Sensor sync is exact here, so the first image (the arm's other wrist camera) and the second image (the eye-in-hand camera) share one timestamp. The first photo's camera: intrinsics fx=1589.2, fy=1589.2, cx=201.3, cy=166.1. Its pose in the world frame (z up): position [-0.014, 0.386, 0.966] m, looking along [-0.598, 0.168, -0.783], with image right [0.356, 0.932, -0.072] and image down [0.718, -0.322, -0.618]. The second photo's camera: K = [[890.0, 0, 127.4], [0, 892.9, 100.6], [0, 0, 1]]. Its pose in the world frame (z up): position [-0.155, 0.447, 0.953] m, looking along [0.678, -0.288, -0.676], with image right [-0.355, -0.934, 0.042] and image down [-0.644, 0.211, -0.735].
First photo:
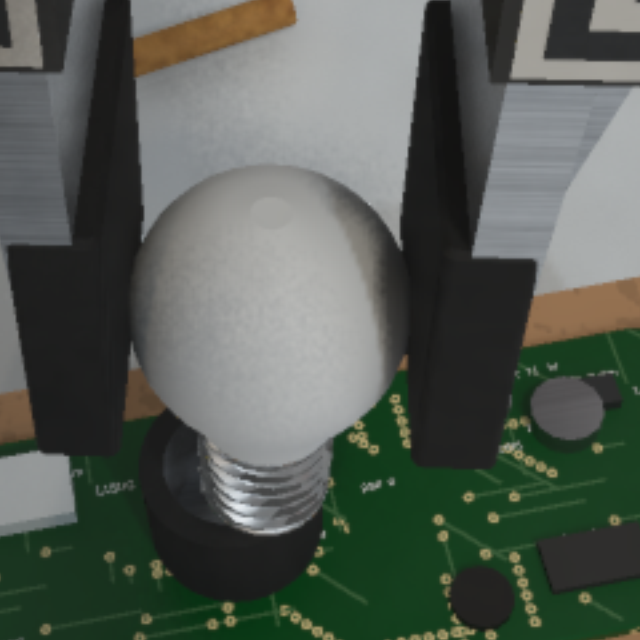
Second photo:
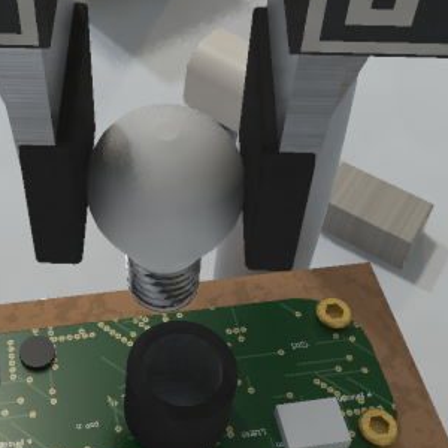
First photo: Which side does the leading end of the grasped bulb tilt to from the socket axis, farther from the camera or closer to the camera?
Closer
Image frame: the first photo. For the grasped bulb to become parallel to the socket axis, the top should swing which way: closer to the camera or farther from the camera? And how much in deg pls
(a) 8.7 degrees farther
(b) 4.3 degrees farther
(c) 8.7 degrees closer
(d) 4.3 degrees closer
d
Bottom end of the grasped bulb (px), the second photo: (162, 281)
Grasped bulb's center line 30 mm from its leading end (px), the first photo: (270, 273)
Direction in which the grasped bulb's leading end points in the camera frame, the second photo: [0.02, 0.68, 0.73]
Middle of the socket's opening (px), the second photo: (182, 368)
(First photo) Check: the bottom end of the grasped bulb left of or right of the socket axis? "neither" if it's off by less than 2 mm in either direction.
Right
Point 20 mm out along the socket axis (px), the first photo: (216, 358)
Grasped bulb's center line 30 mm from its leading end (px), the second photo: (165, 165)
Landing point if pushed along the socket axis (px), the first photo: (269, 538)
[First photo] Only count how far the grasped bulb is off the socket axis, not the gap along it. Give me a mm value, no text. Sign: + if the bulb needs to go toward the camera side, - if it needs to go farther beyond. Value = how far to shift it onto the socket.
-8.6
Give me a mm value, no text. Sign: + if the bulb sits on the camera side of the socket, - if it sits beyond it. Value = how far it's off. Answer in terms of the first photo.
8.6
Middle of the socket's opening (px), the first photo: (229, 462)
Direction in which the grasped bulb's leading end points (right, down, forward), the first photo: [0.02, 0.68, 0.73]
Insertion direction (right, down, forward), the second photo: [-0.04, 0.74, 0.68]
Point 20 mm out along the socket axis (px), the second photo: (193, 297)
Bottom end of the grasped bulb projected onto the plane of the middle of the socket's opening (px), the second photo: (158, 324)
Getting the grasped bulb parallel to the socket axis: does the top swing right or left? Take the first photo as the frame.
Left
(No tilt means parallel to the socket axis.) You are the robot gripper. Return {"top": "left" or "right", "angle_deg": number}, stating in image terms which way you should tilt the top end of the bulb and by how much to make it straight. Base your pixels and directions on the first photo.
{"top": "left", "angle_deg": 3.6}
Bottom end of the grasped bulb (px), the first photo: (264, 480)
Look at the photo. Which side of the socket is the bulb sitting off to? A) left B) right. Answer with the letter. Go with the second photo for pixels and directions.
A
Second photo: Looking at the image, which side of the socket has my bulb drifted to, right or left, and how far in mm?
Left, 5.0 mm
